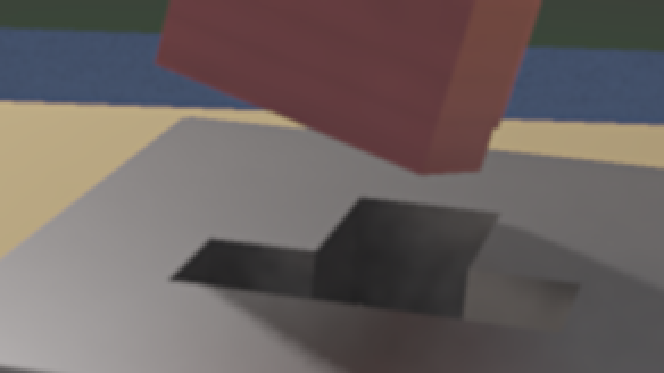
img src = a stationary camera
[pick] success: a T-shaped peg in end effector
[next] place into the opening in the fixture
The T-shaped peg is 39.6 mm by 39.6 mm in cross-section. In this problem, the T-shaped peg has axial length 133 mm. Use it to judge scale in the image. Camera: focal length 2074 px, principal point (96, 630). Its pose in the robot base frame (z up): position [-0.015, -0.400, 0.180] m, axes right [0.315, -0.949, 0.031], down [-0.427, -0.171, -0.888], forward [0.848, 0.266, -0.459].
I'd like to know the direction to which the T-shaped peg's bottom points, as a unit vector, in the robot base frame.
[-0.07, 0.19, -0.98]
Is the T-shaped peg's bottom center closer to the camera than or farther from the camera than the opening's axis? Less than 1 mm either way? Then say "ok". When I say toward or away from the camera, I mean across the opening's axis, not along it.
Farther
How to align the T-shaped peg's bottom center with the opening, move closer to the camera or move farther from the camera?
Closer
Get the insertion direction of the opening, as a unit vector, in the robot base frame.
[0.00, 0.00, -1.00]
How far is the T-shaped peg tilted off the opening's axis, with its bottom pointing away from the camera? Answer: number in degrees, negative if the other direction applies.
-2
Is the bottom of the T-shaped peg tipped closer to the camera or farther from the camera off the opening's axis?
Closer
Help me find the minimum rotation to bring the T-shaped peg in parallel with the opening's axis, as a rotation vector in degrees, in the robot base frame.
[-11, -4, 0]
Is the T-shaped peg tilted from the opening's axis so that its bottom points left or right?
Left
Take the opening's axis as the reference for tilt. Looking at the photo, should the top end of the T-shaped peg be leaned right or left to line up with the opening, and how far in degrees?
Left, 12°
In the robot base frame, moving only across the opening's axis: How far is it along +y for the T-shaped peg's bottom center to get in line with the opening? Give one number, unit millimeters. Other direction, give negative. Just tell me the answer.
-5.9
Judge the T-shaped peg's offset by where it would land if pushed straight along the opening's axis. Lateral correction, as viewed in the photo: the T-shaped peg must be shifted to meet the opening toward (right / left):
Right
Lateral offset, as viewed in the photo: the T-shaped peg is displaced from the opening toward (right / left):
Left
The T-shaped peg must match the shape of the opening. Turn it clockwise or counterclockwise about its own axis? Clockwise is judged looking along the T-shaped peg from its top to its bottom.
Counterclockwise
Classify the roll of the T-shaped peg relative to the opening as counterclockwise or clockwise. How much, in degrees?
23° clockwise
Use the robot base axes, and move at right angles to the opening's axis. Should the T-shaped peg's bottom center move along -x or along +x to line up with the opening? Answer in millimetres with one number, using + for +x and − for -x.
-8.7
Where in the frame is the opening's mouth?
(397, 251)
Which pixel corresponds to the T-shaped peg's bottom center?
(374, 114)
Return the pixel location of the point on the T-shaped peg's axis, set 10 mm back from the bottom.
(398, 33)
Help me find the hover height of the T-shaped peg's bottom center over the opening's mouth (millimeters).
14.0
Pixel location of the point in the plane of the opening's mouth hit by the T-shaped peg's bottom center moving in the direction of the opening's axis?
(364, 226)
